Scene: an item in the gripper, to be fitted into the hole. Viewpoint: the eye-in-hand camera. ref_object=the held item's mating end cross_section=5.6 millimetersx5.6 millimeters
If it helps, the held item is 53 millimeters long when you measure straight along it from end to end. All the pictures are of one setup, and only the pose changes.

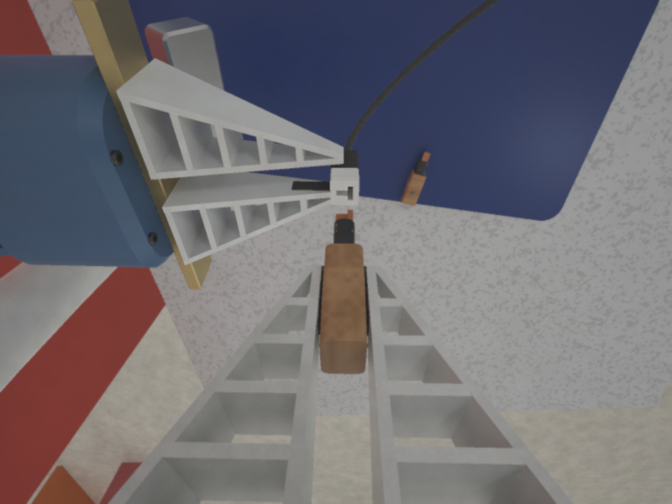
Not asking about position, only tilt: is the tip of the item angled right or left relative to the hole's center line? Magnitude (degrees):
0°

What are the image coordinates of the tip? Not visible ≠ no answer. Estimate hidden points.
(344, 216)

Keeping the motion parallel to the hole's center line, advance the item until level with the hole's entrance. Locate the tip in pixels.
(344, 193)

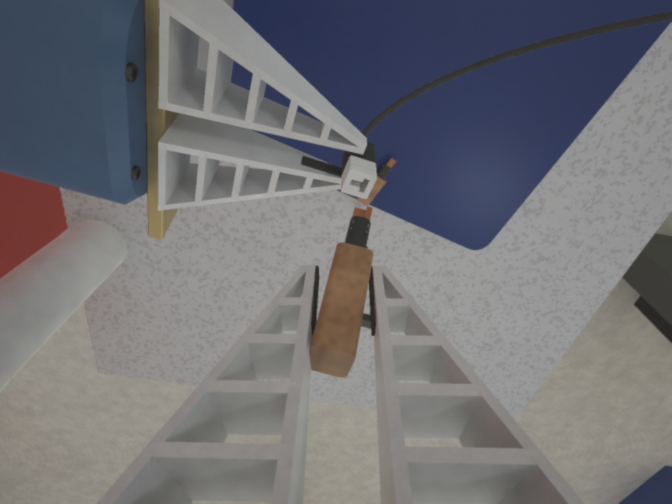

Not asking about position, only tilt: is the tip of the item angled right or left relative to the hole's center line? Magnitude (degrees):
Right, 9°

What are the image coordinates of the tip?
(362, 211)

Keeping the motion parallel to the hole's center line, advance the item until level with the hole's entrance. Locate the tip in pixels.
(361, 185)

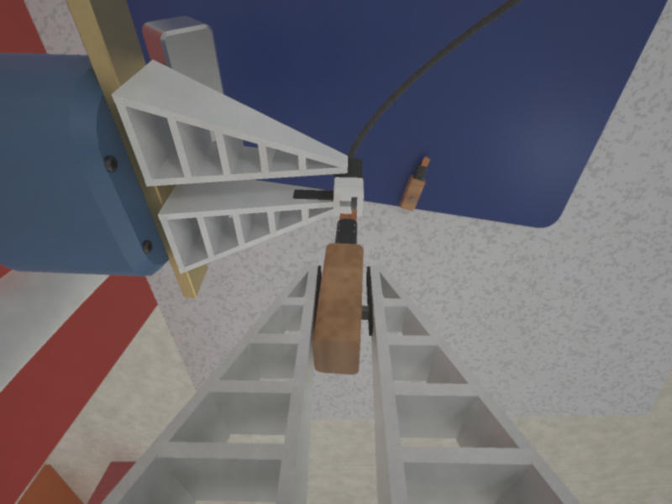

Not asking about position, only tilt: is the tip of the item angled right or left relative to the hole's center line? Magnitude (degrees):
Right, 3°

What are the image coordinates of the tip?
(348, 216)

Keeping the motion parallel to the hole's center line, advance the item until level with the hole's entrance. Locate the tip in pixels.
(348, 204)

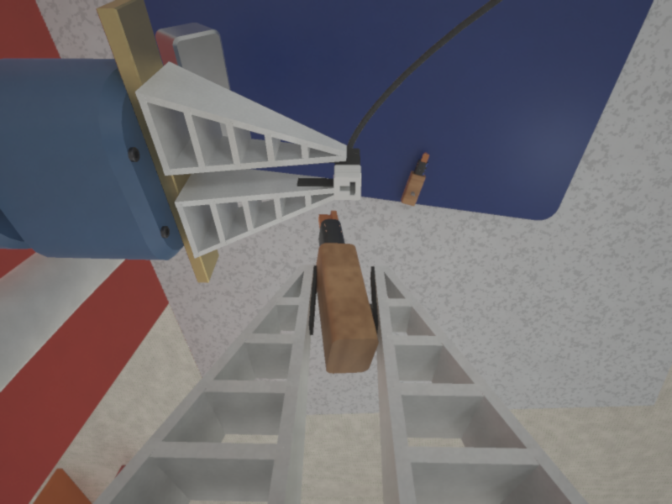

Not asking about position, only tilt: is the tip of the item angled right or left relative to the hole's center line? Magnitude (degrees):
Left, 8°

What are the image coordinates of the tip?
(326, 216)

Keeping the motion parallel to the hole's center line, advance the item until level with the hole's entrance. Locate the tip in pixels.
(329, 182)

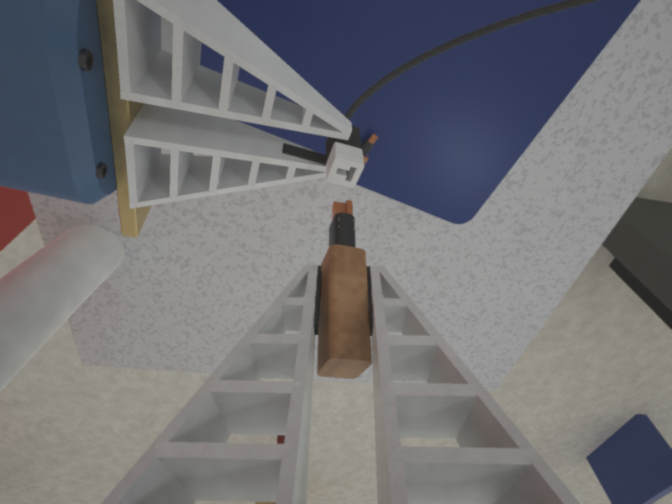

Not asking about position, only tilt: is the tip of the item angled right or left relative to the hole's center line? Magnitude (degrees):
Right, 2°

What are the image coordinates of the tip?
(341, 204)

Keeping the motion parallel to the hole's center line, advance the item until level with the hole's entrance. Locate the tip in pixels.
(340, 183)

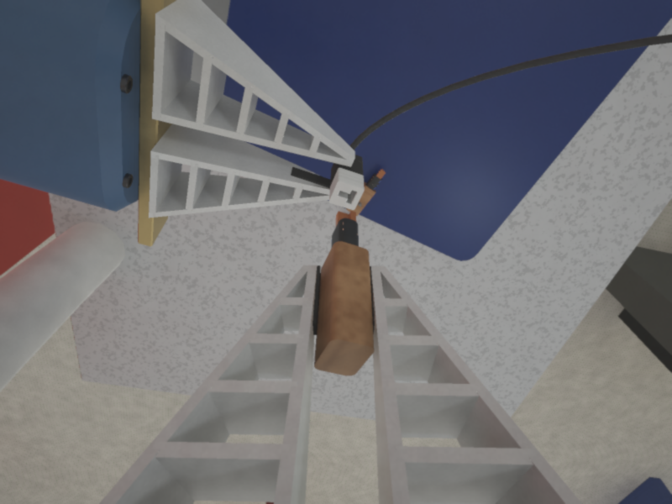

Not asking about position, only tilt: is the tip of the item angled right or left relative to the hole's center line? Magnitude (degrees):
0°

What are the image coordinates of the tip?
(344, 215)

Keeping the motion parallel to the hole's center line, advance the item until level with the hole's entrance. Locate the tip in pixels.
(345, 190)
